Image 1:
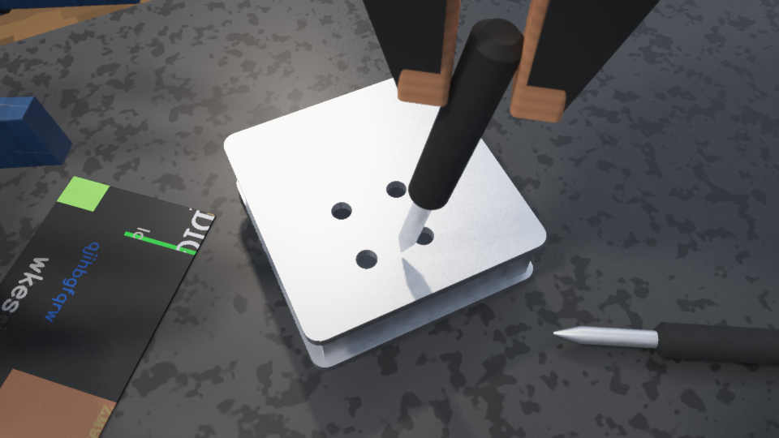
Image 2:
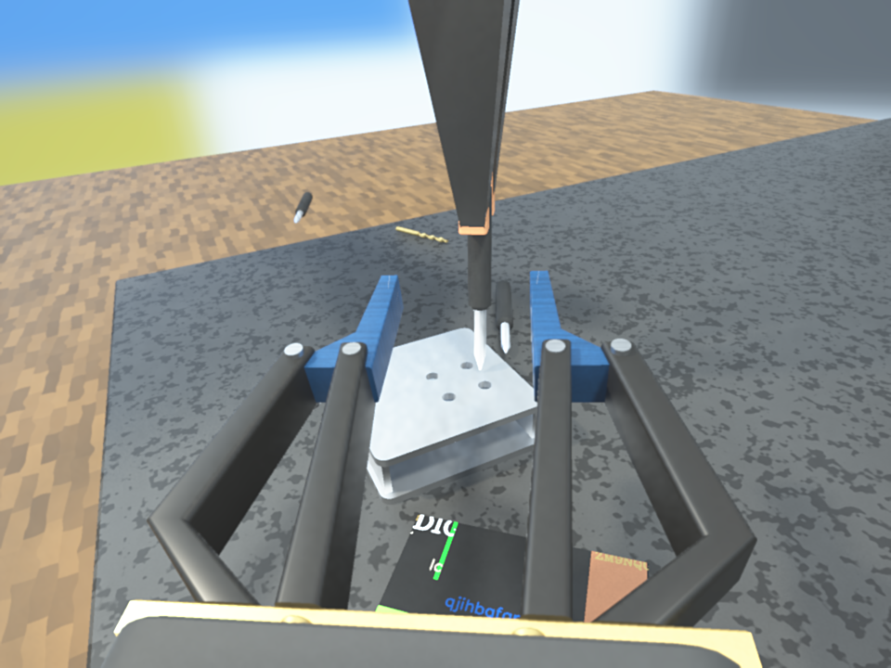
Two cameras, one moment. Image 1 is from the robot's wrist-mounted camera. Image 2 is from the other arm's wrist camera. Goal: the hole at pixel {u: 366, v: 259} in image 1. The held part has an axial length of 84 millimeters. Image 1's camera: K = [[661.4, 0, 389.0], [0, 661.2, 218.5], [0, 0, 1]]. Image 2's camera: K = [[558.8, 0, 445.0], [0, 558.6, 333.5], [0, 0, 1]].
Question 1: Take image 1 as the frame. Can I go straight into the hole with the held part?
No. Tilt the held part's top 11° left, pivoting on its tip. Move the held part 9.9 mm left and 1.5 mm towards the camera. Then push it straight in.
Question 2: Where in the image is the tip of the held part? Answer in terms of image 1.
(401, 251)
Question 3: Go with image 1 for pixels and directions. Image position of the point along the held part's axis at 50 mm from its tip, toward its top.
(449, 147)
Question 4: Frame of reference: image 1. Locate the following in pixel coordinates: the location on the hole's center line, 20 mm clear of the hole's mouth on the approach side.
(364, 222)
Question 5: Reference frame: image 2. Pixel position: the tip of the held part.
(480, 369)
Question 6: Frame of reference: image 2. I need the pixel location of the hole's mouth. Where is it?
(484, 385)
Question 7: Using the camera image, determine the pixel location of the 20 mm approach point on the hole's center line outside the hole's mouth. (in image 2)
(484, 347)
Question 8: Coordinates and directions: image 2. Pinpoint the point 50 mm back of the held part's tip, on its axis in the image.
(479, 263)
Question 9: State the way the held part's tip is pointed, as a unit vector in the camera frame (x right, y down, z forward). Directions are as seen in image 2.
[0.03, 0.94, 0.34]
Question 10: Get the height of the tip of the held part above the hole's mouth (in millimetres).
1.8 mm
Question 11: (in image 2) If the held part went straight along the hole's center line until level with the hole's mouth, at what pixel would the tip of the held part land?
(480, 372)
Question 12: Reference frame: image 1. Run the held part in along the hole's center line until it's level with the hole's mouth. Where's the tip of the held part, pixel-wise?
(401, 254)
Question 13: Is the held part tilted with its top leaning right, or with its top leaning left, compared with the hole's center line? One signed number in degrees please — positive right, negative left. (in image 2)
+1
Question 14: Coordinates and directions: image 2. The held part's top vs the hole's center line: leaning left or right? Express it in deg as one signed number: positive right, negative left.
+1
